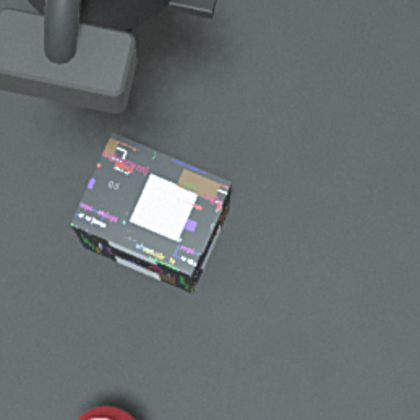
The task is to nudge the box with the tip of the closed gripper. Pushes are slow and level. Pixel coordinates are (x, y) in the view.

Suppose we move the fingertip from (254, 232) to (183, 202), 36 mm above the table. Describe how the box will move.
It slides, and turns counterclockwise by about 30° (seen from above).
